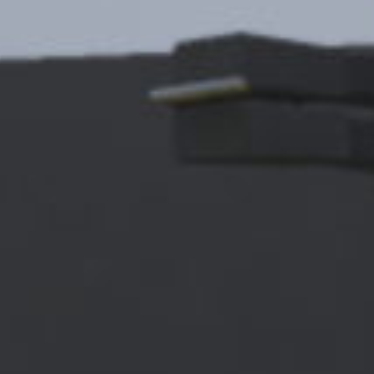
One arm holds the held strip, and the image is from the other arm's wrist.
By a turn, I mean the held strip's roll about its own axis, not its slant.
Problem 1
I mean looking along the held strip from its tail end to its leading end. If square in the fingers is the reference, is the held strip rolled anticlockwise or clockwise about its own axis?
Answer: Clockwise
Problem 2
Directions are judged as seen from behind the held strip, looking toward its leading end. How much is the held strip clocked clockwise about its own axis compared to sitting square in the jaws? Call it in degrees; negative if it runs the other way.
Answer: 7
